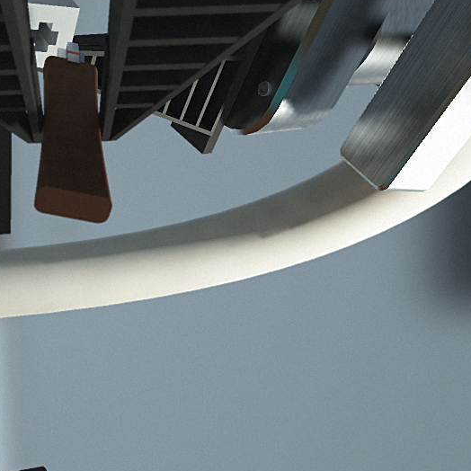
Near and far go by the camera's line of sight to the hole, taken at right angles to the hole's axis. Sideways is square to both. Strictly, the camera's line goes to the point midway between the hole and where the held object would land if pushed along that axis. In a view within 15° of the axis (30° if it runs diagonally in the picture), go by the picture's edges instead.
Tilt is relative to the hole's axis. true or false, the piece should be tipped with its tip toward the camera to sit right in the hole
true
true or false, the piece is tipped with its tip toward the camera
false
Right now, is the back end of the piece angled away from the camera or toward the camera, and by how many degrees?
Toward the camera, 15 degrees
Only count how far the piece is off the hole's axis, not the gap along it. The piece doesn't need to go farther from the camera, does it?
No, it doesn't.
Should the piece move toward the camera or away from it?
toward
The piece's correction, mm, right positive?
-3.0 mm
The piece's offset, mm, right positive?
3.0 mm
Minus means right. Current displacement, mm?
-3.0 mm
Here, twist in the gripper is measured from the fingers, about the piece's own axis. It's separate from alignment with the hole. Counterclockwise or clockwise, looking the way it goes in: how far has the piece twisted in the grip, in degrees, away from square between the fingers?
clockwise, 15 degrees
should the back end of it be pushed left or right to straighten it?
right
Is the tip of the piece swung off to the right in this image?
Yes.
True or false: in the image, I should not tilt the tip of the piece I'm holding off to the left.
False
